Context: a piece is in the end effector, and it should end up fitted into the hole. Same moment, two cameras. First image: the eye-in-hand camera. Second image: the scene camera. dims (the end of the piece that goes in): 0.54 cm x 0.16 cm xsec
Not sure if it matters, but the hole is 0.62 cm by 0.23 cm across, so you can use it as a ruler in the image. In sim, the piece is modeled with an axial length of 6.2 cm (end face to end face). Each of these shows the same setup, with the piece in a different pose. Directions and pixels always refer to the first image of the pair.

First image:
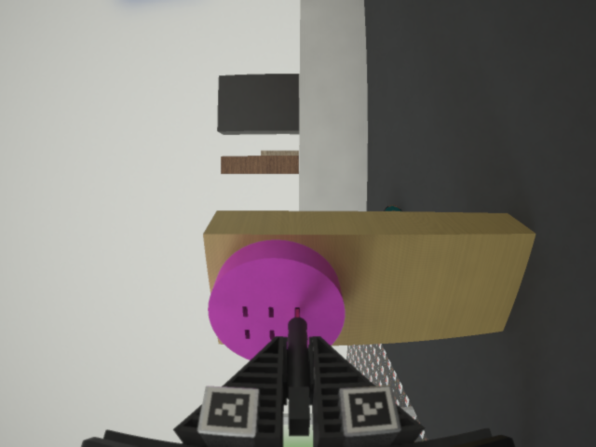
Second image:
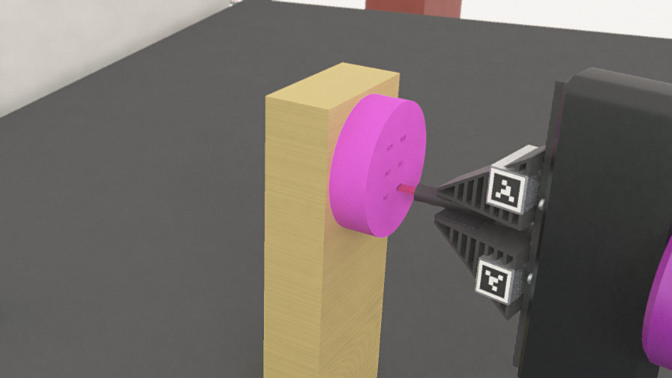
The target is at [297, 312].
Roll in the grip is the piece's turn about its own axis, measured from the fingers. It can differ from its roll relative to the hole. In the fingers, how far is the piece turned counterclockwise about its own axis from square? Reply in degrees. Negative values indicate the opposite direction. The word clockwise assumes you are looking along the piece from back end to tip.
0

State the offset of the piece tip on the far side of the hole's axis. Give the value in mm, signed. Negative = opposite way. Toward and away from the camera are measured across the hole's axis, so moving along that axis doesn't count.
0.0

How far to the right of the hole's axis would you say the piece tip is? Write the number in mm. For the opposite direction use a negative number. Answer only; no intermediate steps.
0.0

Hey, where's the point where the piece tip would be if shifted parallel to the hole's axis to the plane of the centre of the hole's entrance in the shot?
[297, 312]

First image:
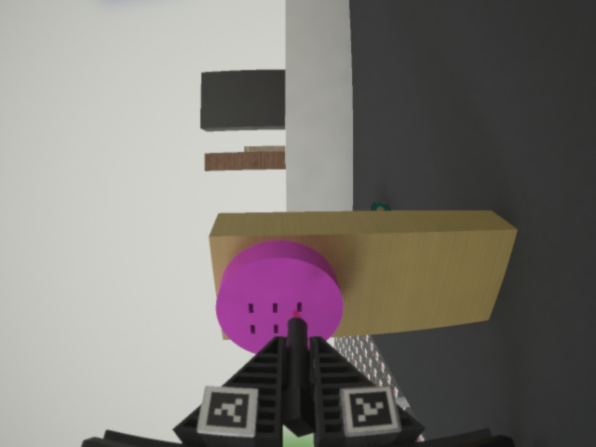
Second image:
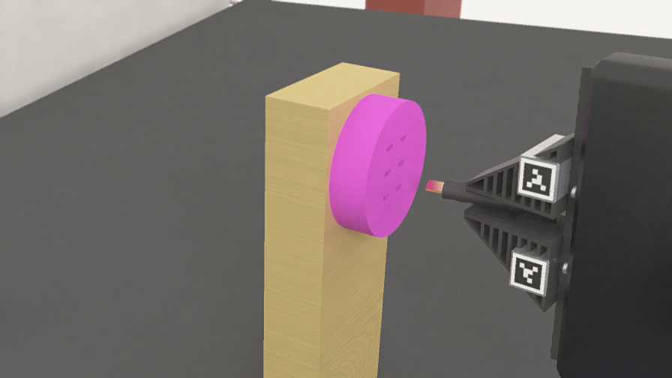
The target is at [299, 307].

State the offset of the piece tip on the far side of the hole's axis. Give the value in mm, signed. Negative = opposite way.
-5.7

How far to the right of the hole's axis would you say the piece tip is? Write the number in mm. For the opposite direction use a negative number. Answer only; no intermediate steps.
-1.4

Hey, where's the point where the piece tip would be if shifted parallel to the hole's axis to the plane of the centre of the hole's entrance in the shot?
[295, 298]

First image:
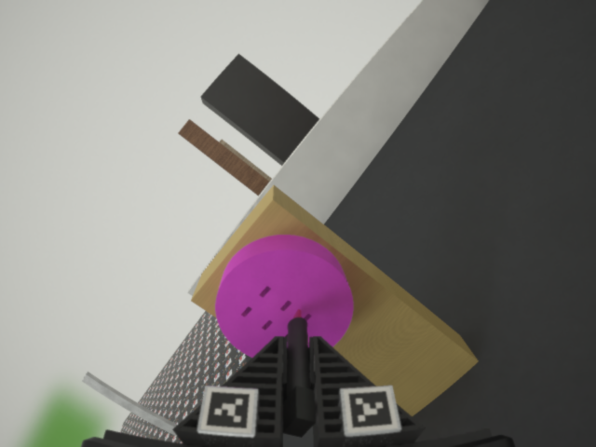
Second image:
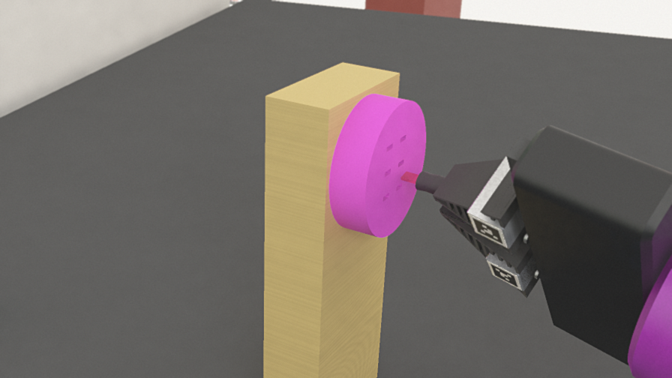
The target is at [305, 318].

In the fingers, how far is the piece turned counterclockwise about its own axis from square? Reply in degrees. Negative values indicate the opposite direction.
-25

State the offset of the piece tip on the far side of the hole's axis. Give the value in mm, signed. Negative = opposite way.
-4.7

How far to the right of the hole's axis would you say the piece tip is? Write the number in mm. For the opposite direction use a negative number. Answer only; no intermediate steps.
-3.7

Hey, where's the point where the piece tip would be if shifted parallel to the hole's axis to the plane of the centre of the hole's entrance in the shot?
[297, 311]

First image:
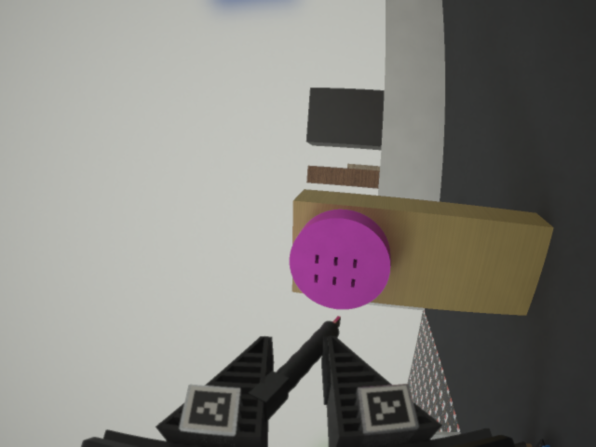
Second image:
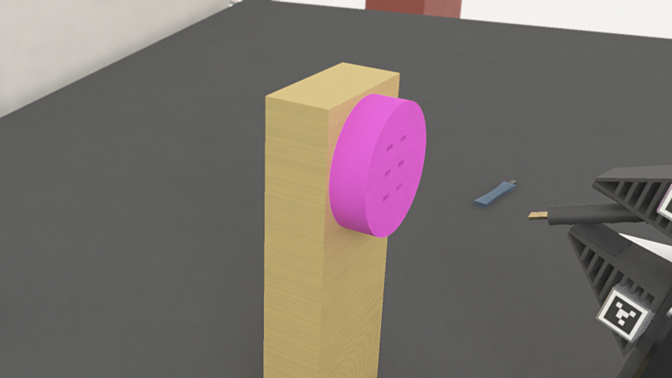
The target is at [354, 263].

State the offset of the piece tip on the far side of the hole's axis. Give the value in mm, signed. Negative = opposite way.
-1.2

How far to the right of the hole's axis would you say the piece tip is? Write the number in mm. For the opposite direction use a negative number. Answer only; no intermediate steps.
-1.2

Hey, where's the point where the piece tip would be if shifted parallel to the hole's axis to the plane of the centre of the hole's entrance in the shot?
[353, 261]

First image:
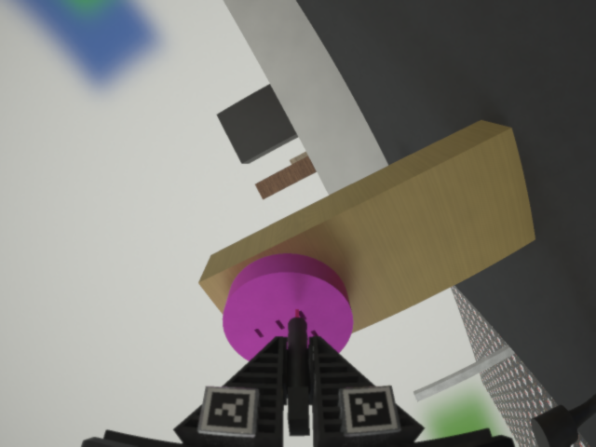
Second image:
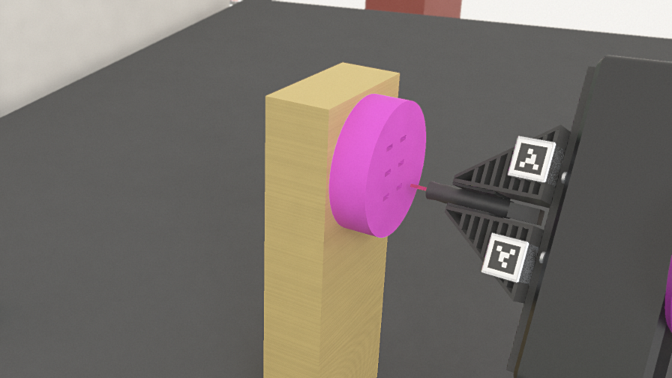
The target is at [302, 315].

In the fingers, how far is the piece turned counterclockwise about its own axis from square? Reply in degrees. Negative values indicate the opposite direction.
+3

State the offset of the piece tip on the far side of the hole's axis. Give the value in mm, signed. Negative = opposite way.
-4.8

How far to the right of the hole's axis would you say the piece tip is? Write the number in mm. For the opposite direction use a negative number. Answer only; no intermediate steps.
-2.2

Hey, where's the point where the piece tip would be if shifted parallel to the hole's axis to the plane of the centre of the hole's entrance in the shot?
[297, 307]
